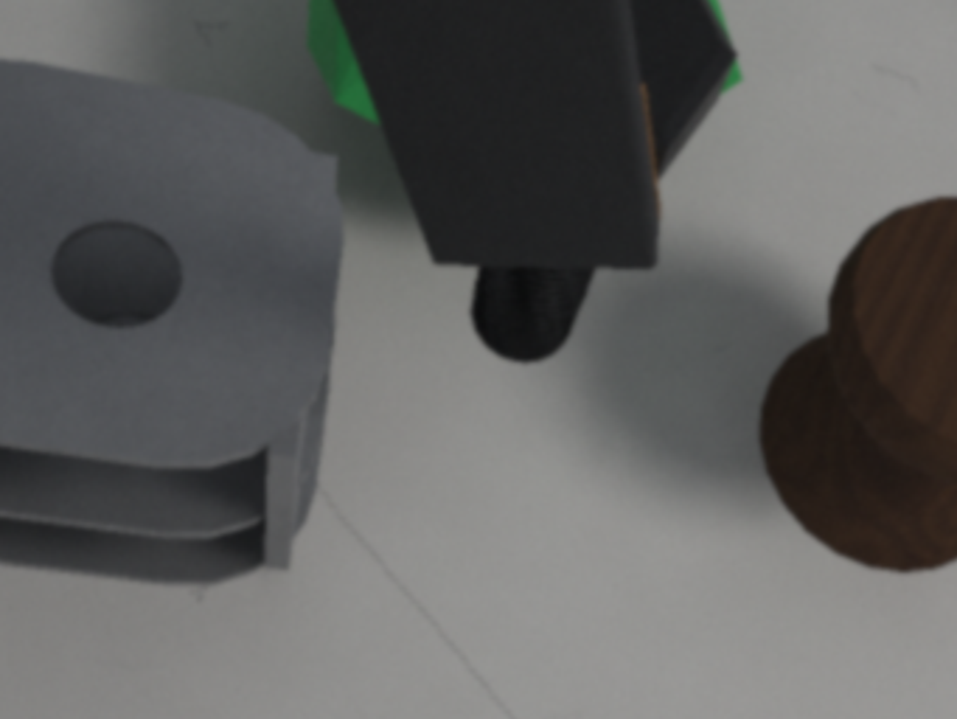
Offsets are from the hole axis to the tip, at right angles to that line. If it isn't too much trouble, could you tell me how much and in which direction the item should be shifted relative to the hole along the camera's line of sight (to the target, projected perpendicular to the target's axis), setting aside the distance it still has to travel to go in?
1.9 mm away from the camera

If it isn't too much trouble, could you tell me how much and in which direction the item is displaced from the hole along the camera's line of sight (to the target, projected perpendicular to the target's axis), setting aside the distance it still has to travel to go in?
1.9 mm toward the camera

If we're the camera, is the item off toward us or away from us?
toward us

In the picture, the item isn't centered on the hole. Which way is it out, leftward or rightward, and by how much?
Rightward, 43.7 mm

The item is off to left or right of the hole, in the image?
Right

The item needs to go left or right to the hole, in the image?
Left

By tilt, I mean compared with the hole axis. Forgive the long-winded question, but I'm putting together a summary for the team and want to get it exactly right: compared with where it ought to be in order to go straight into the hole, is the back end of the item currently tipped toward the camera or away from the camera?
Toward

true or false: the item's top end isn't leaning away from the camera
true
